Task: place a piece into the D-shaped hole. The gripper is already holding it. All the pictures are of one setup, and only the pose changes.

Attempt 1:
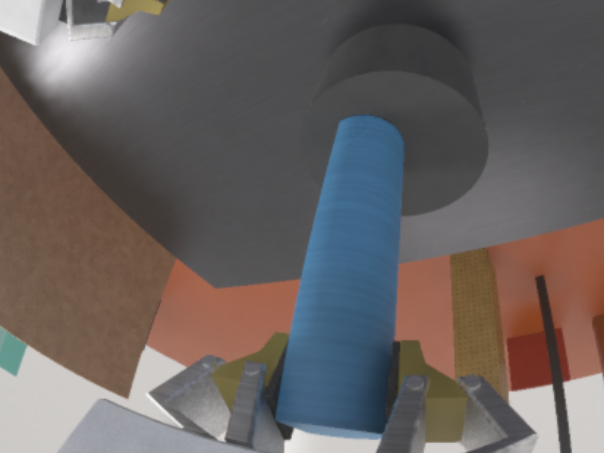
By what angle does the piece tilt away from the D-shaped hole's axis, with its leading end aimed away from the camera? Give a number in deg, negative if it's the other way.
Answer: 0

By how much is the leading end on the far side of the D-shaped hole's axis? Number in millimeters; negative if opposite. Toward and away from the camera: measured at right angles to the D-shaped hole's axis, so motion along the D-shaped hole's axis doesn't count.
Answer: 0.0

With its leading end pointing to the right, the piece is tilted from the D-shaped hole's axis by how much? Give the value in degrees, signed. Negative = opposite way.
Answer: 0

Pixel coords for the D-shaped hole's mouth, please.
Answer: [366, 145]

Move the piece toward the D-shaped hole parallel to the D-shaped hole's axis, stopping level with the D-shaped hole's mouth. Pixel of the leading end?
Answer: [366, 145]

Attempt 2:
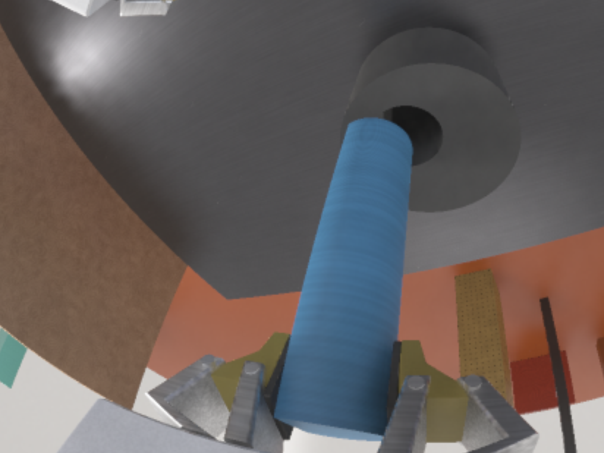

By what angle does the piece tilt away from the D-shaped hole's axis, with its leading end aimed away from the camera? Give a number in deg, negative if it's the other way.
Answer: -3

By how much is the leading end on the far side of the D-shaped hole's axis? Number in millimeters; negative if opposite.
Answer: 2.1

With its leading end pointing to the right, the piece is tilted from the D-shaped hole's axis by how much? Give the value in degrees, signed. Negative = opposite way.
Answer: 1

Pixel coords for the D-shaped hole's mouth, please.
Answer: [406, 137]

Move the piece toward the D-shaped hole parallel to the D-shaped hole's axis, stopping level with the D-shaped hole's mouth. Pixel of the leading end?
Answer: [376, 137]

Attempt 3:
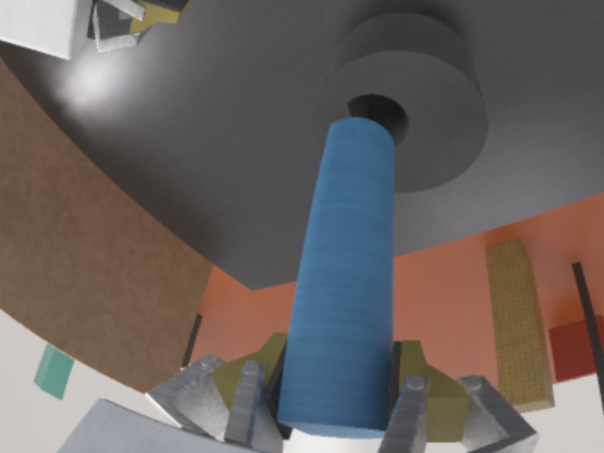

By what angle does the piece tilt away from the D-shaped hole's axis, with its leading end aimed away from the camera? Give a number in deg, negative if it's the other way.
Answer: 1

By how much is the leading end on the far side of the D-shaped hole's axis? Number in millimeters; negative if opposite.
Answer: 2.0

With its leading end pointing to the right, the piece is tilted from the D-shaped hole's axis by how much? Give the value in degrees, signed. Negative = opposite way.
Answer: -2

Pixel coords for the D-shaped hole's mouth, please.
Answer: [373, 124]

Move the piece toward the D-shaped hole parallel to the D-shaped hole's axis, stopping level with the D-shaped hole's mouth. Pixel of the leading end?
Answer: [361, 125]

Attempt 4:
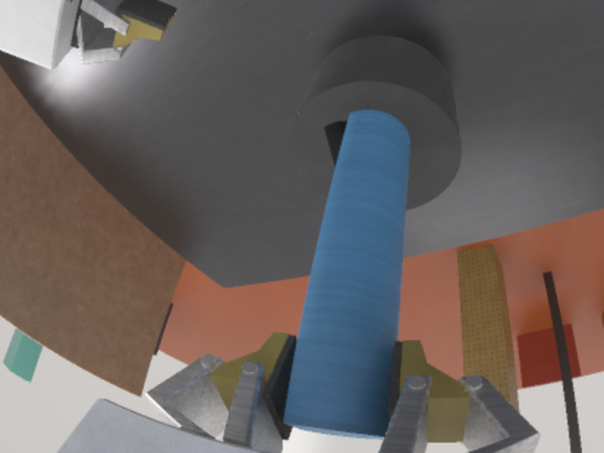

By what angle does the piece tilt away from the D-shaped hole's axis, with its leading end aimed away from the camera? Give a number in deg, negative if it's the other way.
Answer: -2

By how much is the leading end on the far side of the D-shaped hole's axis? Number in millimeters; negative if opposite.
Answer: -19.8

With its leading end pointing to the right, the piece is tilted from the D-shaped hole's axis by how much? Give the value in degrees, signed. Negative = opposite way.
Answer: 1

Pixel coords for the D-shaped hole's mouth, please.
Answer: [349, 148]

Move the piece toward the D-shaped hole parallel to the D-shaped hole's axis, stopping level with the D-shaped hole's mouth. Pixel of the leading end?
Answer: [373, 125]

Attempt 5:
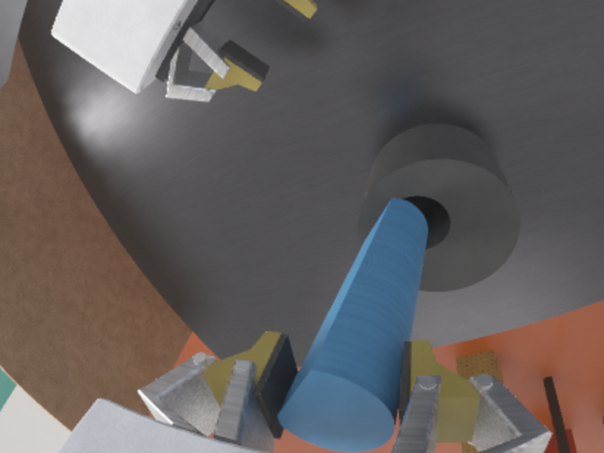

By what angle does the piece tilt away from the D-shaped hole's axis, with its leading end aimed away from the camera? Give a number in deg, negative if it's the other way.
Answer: 11

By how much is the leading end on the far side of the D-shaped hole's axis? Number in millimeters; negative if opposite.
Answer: 1.2

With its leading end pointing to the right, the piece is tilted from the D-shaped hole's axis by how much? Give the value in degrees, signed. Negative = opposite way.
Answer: 5

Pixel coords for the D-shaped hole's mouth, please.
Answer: [417, 224]

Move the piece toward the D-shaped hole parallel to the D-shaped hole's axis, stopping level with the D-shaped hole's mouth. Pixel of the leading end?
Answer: [395, 224]

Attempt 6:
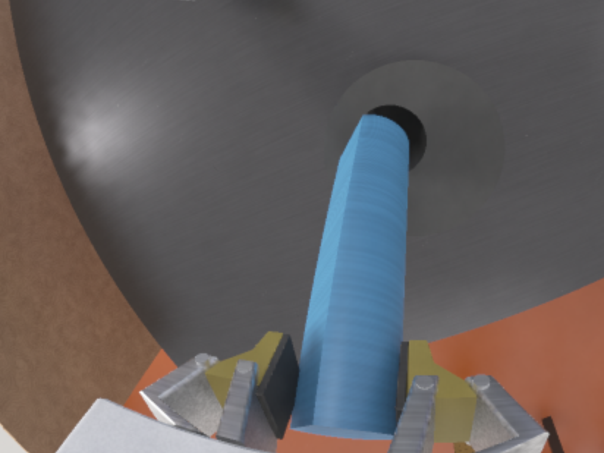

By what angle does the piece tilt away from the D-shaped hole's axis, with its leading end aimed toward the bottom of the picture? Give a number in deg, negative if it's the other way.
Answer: -27

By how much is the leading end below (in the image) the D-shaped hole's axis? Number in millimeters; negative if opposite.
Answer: 0.3

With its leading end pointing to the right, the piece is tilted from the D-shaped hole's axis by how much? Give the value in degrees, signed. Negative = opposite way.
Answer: 2

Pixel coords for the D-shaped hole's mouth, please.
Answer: [389, 141]

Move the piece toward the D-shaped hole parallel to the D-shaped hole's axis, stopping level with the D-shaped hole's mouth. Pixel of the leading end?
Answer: [372, 142]

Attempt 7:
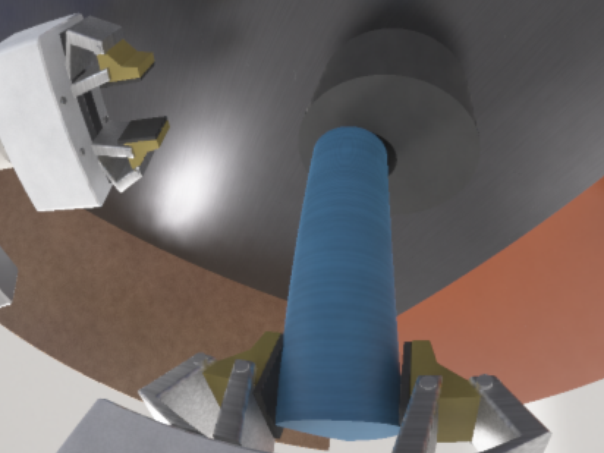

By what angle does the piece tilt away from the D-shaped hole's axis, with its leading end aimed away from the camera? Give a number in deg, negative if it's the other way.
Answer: 5

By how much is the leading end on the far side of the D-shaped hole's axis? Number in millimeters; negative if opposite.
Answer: -5.5

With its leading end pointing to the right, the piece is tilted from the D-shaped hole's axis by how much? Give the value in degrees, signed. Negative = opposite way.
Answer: -5

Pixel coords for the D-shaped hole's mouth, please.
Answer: [361, 158]

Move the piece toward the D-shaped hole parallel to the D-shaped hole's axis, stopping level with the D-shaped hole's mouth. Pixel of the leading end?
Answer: [351, 149]
